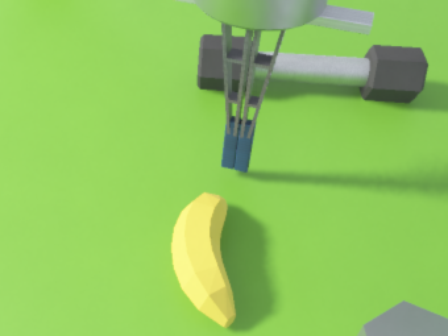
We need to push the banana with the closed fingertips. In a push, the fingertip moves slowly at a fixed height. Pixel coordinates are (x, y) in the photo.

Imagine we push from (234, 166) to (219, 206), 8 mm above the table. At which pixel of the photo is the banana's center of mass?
(202, 248)

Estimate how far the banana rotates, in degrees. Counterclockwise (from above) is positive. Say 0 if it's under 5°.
0
